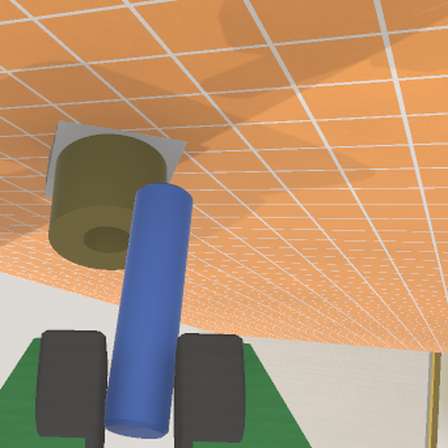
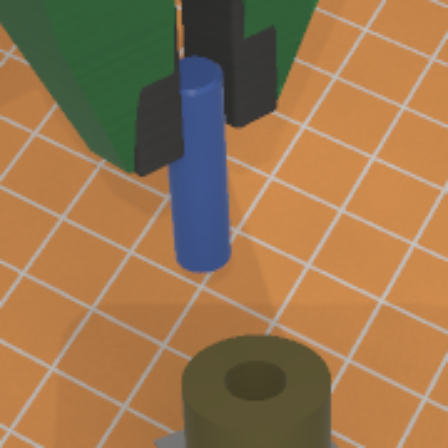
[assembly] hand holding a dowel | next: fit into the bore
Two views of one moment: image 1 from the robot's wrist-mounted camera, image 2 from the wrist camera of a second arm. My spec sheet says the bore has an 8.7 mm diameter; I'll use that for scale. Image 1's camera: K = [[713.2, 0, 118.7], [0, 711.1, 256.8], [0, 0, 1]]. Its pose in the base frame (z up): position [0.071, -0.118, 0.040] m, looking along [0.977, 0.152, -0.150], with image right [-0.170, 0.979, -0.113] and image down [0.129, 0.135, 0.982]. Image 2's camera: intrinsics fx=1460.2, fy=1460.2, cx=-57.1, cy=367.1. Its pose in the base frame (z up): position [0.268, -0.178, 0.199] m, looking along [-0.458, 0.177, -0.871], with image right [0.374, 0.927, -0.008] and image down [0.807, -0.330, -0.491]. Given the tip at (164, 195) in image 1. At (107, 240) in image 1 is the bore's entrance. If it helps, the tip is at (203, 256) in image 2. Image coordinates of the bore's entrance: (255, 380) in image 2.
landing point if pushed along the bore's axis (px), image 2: (204, 287)
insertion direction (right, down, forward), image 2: [0.15, 0.77, 0.62]
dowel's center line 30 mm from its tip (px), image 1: (138, 399)

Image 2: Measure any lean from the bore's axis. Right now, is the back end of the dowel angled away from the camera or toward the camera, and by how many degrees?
Toward the camera, 8 degrees

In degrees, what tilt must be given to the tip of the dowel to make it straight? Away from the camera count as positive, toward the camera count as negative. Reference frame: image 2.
-8°
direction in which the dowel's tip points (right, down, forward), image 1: [0.14, -0.90, 0.42]
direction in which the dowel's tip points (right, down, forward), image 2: [0.18, 0.66, 0.73]
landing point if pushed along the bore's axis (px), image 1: (164, 163)
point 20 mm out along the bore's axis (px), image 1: (101, 345)

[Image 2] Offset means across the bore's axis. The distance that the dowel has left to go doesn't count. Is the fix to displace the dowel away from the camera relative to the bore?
No

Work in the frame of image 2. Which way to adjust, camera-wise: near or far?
Near.
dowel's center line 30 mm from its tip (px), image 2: (192, 97)
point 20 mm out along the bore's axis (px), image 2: (252, 265)

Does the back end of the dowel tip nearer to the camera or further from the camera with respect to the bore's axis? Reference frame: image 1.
further

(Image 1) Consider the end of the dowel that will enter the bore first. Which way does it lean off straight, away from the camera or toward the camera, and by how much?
Toward the camera, 6°

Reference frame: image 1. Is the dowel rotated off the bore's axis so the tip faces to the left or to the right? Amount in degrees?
right, 6°

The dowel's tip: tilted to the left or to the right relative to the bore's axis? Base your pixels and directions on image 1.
right

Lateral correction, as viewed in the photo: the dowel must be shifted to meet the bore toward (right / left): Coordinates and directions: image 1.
Left

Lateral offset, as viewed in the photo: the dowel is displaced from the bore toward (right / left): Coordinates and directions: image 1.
Right
